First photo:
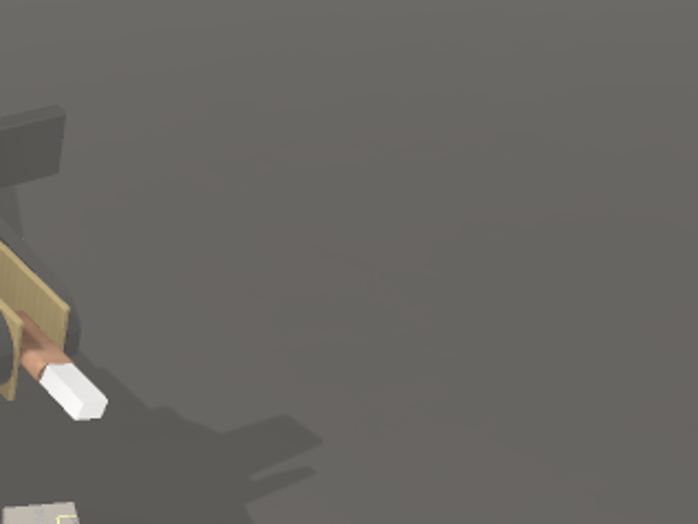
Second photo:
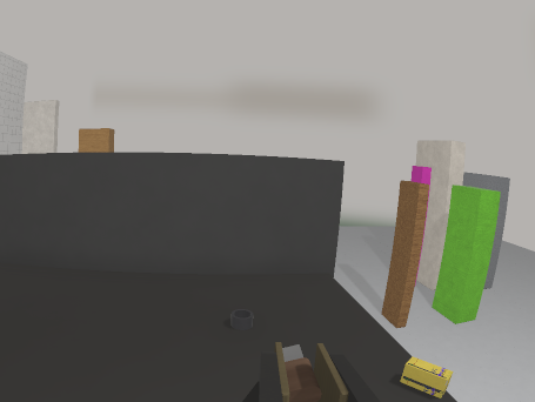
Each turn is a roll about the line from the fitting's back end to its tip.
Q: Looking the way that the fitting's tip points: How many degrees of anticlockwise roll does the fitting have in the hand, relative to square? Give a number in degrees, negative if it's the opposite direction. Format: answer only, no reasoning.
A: 16

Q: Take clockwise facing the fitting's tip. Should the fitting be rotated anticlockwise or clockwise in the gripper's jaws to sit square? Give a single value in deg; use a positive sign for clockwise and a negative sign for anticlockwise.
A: -16
